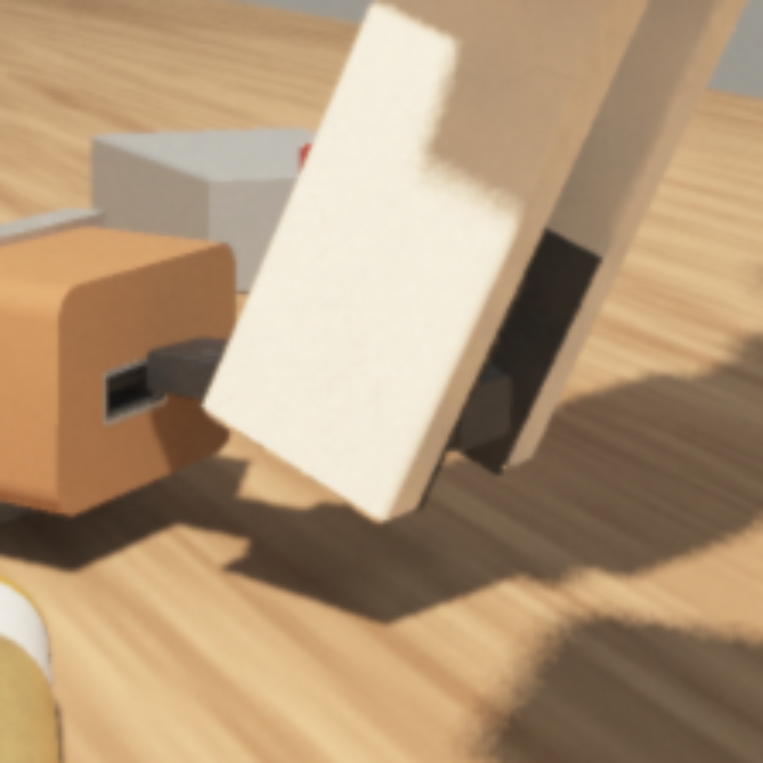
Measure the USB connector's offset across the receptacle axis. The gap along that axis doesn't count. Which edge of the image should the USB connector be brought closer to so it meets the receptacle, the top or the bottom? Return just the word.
bottom
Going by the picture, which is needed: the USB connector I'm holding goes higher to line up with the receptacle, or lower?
lower
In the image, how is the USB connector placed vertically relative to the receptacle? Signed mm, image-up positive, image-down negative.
+3 mm
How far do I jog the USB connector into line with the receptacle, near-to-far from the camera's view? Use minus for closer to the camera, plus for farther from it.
-6 mm
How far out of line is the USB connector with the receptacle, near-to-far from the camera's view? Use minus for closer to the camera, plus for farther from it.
+6 mm
